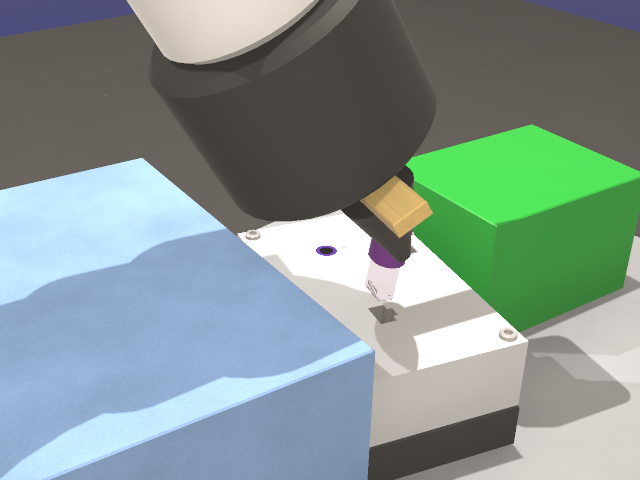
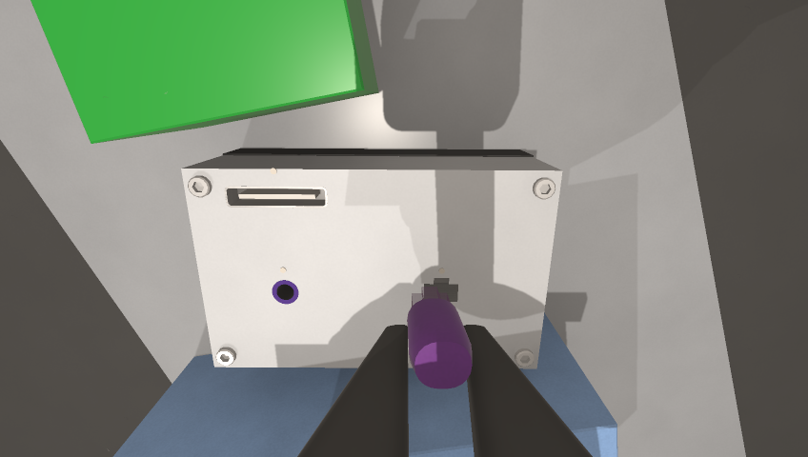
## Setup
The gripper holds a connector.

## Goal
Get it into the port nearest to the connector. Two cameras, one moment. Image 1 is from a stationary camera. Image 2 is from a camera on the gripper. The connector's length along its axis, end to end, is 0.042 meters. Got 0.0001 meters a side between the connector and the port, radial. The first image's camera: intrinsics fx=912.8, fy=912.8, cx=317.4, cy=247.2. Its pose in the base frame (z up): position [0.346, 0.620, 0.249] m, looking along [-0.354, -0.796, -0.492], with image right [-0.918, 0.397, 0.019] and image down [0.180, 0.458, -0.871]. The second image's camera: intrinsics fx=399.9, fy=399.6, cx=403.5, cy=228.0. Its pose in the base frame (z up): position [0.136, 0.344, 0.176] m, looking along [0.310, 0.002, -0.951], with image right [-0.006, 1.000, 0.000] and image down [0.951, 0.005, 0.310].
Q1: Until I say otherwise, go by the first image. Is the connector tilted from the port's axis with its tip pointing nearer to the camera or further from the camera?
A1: Nearer
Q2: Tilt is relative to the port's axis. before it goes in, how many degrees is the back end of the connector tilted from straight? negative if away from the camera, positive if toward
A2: -3.8°
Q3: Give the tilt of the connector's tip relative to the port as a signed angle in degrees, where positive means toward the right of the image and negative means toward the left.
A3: -8.4°
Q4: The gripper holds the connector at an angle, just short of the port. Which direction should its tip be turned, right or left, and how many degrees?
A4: Right, 8.4 degrees
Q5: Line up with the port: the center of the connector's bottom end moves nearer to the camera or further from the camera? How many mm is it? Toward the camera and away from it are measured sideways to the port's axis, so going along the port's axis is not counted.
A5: Nearer, 4.1 mm
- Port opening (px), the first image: (382, 314)
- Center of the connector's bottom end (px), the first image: (378, 293)
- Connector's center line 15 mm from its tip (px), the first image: (386, 259)
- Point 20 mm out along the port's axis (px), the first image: (385, 270)
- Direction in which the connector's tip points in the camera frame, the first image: [-0.17, 0.88, 0.44]
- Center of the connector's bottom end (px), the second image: (429, 302)
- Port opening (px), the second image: (440, 292)
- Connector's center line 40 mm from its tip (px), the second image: (442, 360)
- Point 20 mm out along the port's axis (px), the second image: (446, 323)
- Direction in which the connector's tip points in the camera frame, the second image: [-0.01, -0.15, 0.99]
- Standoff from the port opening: 7.1 mm
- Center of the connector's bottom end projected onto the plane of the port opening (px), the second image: (427, 292)
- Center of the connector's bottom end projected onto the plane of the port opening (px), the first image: (377, 308)
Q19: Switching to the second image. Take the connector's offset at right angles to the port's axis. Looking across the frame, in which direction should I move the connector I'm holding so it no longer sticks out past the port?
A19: To the right.
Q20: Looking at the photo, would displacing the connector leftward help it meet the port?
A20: No
